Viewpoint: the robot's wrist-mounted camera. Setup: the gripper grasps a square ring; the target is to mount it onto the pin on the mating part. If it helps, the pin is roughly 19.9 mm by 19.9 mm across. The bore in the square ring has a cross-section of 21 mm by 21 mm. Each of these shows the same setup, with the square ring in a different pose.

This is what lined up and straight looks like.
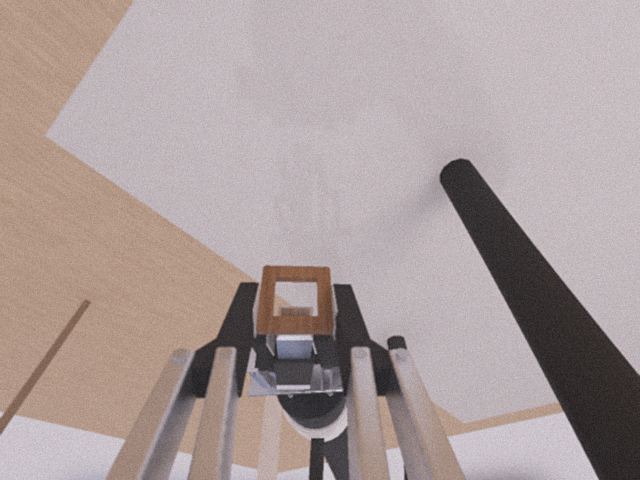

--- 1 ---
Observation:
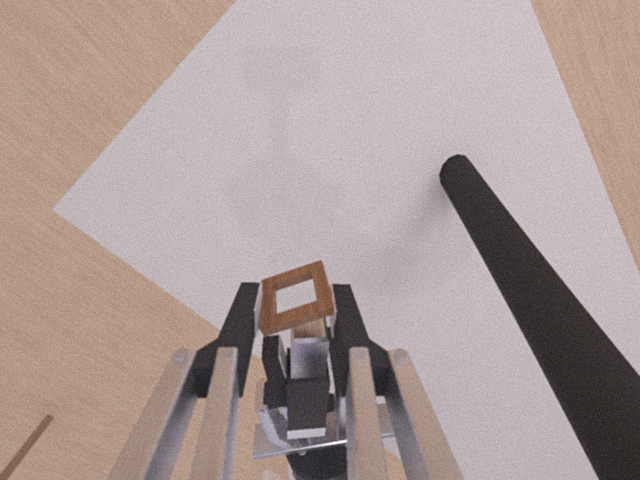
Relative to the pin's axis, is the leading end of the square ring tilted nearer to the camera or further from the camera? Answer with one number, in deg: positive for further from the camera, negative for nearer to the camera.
1

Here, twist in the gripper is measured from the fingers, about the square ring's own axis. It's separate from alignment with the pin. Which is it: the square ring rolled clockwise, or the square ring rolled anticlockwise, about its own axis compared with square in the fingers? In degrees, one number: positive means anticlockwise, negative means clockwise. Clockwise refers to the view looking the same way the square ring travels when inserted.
6

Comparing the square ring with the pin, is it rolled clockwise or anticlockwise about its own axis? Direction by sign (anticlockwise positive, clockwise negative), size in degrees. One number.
2

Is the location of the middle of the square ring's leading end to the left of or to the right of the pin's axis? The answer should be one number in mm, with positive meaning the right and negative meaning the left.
-7

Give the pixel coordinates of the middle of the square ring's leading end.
(296, 298)

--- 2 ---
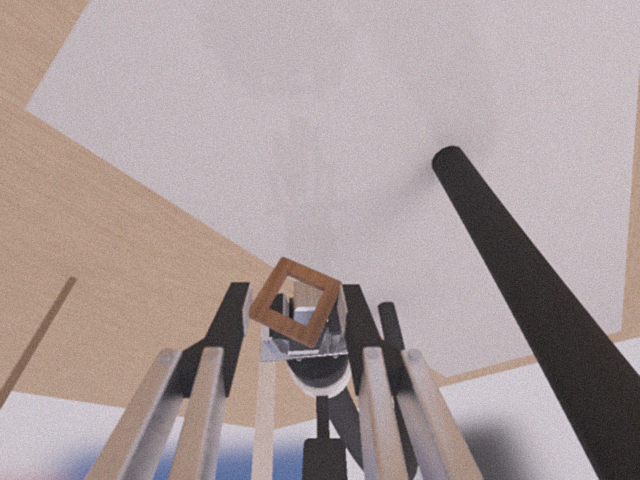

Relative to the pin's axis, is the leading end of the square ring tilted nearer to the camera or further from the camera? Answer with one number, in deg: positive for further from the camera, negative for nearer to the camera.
0

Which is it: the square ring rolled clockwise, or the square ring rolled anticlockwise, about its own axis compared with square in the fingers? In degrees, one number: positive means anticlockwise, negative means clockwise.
-25

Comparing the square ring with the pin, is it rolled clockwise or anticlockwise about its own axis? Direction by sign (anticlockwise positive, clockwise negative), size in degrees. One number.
-29

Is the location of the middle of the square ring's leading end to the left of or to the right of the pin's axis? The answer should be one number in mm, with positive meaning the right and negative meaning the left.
-7

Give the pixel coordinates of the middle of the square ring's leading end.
(296, 301)

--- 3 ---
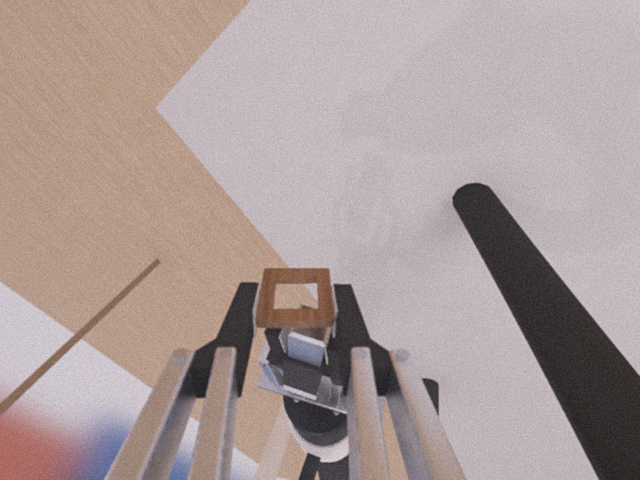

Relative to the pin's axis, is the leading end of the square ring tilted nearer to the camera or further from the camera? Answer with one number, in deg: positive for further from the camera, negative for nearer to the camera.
-13

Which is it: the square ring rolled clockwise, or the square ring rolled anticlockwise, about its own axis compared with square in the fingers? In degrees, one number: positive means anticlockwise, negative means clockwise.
0

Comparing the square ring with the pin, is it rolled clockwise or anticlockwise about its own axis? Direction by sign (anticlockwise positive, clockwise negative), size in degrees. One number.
18

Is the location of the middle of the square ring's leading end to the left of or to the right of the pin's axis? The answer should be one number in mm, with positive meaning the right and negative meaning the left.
-9

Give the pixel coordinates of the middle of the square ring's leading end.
(296, 298)

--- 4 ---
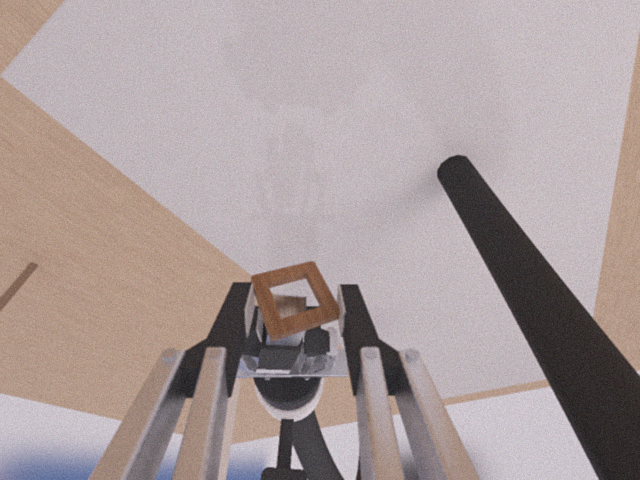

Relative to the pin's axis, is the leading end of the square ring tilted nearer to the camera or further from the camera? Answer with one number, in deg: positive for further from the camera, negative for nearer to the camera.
-8

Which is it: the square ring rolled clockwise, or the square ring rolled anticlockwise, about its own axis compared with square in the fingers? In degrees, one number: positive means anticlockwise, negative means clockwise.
22

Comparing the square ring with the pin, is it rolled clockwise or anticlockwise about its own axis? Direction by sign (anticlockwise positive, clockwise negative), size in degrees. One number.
21

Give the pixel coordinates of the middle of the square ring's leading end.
(294, 299)

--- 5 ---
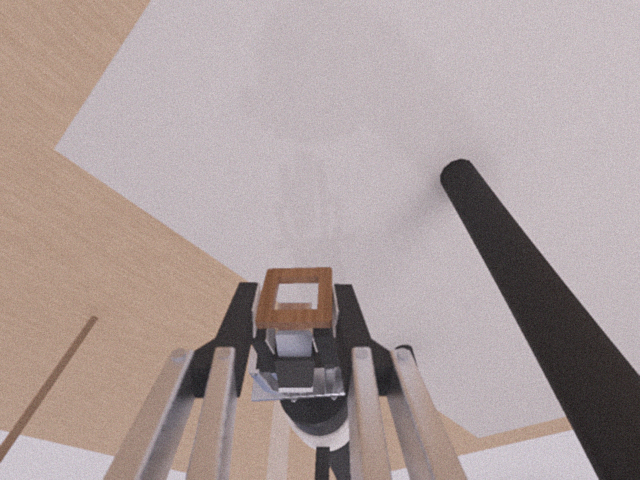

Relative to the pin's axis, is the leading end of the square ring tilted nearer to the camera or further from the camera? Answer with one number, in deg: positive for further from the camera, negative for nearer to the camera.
-11

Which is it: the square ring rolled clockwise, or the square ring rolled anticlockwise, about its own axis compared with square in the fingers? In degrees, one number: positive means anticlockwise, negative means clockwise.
-4

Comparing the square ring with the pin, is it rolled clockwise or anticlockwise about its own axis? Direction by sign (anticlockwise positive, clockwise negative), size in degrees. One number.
-3

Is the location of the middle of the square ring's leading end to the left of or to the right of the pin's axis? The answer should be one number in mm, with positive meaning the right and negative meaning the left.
2

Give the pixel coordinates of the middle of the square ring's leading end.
(297, 299)

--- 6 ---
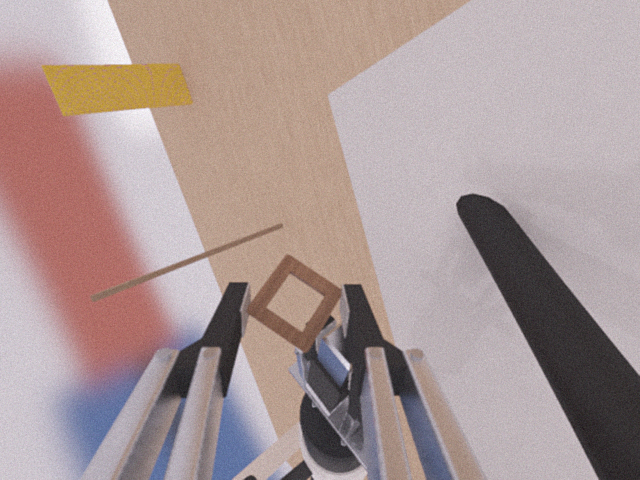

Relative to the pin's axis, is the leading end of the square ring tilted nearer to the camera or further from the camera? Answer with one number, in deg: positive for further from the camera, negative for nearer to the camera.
17

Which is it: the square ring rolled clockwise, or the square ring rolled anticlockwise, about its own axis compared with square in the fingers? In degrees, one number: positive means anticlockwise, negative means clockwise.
-32

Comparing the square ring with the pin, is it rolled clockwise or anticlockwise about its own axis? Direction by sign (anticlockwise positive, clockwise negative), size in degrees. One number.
20

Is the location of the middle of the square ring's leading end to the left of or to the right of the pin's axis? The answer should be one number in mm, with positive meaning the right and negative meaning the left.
-30

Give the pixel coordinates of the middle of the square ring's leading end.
(295, 302)

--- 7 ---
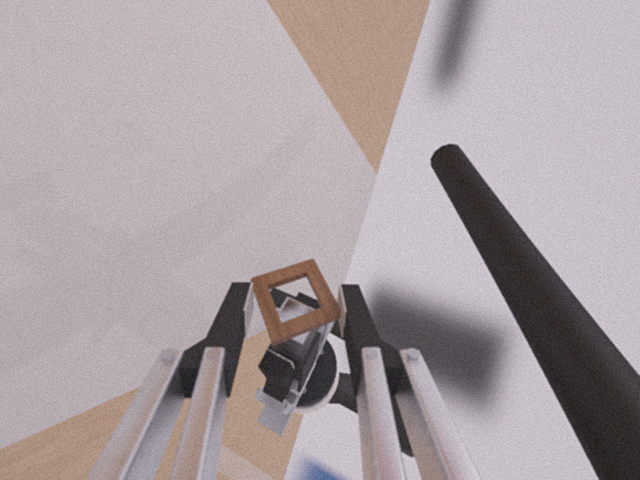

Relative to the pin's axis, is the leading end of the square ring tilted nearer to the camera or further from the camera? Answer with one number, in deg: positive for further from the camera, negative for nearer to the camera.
0

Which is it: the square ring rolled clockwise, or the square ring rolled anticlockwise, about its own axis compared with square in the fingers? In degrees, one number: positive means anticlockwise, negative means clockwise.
23

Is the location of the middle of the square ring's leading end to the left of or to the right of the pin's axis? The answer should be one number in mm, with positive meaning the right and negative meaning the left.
0

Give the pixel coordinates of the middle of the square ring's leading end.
(294, 300)
